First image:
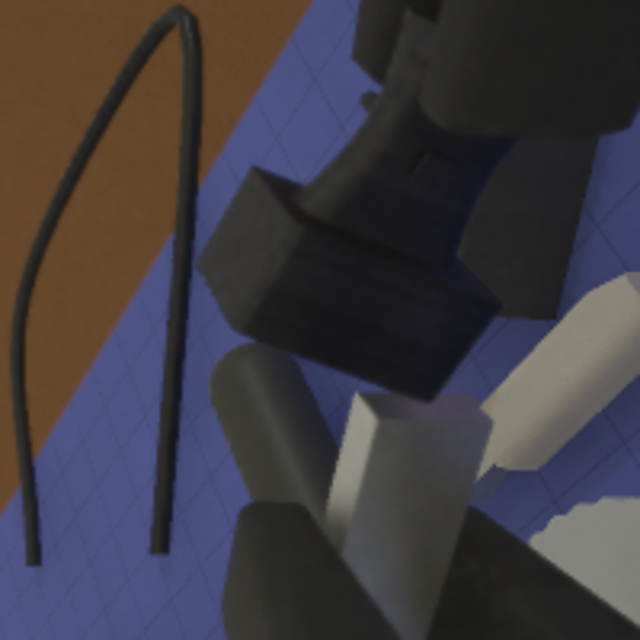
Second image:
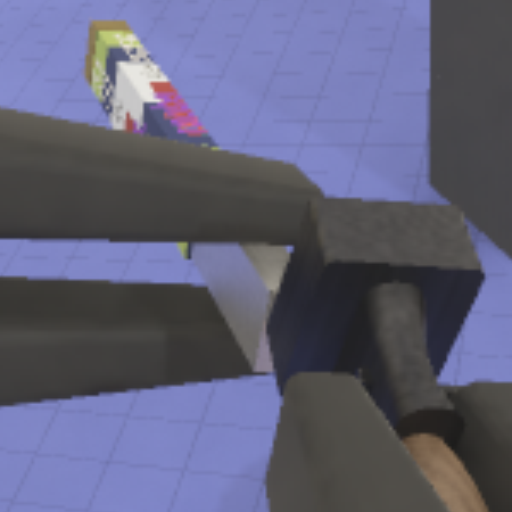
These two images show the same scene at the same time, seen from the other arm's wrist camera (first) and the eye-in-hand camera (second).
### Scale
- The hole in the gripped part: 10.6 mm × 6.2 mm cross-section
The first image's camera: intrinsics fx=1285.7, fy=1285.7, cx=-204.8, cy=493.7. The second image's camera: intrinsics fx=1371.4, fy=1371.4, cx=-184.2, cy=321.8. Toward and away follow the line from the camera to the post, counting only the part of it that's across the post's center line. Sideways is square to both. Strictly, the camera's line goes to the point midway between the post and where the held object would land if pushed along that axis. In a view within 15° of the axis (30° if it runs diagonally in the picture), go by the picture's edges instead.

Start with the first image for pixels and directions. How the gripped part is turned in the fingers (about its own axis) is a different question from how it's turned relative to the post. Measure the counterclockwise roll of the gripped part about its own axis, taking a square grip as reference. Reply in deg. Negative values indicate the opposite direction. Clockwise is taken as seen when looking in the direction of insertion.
0
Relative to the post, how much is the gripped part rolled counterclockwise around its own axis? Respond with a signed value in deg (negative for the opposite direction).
0
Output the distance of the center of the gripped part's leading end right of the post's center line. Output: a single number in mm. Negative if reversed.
-11
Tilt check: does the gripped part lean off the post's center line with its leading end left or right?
left
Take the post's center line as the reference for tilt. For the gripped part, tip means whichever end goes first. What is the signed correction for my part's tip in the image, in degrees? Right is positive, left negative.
19°
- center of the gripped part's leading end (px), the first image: (307, 332)
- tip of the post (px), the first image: (423, 406)
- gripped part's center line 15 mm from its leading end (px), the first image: (408, 177)
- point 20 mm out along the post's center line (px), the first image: (487, 179)
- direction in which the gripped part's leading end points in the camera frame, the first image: [-0.34, 0.78, 0.52]
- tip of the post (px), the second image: (286, 332)
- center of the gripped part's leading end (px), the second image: (358, 271)
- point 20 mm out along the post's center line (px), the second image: (341, 418)
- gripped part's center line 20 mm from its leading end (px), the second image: (398, 413)
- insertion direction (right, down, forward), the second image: [0.05, -0.41, 0.91]
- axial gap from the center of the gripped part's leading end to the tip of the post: 5 mm
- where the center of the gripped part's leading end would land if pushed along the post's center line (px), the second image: (344, 254)
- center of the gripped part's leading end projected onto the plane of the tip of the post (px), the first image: (296, 381)
